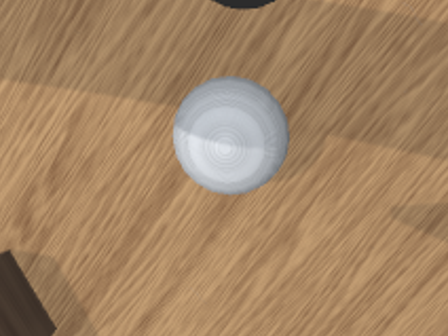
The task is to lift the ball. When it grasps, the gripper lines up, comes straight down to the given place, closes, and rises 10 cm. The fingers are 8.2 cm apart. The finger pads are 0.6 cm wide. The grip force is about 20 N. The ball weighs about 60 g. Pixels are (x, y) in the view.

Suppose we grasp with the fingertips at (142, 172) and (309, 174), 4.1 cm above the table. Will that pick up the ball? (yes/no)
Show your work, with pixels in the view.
Way in: clear.
The fingers overlap it by 1.3 cm from their tips.
They meet a corner or a slope.
That's too steep for friction to hold.
Answer: no
